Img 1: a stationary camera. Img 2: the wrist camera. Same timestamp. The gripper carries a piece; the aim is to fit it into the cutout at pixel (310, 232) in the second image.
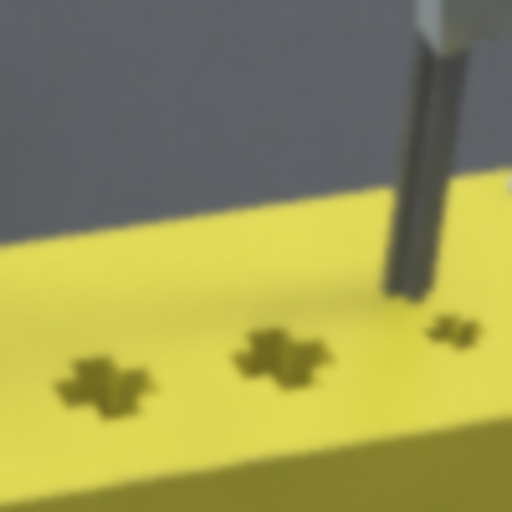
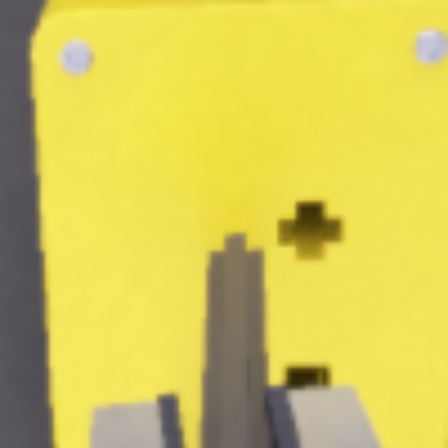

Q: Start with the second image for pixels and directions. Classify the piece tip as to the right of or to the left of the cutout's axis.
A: left

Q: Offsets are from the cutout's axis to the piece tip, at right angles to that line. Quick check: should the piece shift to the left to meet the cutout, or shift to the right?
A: It should shift to the right.
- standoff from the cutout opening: 1 mm
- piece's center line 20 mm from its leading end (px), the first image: (424, 167)
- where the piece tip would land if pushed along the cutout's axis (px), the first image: (406, 295)
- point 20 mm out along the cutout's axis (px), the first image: (474, 208)
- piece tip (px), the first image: (406, 291)
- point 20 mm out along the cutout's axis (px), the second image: (318, 292)
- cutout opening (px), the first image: (454, 330)
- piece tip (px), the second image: (236, 259)

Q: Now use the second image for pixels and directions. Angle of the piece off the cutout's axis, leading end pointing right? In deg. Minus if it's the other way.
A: 1

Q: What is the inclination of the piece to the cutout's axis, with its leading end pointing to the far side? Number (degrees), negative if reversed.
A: 0

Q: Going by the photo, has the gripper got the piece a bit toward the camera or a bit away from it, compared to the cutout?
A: A bit away from the camera, 2 mm.

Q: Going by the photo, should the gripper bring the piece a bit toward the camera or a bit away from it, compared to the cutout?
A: A bit toward the camera, 2 mm.
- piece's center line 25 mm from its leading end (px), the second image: (235, 338)
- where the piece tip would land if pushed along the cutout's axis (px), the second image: (236, 257)
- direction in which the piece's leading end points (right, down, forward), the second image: [0.10, -0.49, 0.87]

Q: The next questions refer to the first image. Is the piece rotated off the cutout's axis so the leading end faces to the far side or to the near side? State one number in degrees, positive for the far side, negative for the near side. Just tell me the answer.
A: -1
